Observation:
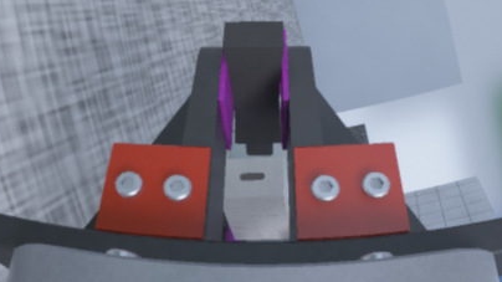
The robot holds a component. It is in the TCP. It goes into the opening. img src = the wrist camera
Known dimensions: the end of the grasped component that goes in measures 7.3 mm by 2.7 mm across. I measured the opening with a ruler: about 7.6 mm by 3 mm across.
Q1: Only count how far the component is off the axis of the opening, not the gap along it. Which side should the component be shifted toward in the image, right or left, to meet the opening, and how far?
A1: Left, 3.8 mm

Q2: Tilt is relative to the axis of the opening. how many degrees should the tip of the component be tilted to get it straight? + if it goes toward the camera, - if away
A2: +11°

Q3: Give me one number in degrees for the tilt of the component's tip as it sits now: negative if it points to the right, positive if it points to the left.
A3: +4°

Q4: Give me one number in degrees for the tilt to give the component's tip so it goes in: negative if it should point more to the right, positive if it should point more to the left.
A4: -4°

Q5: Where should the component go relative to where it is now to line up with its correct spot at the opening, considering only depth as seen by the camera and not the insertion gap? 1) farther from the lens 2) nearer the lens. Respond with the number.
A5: 1
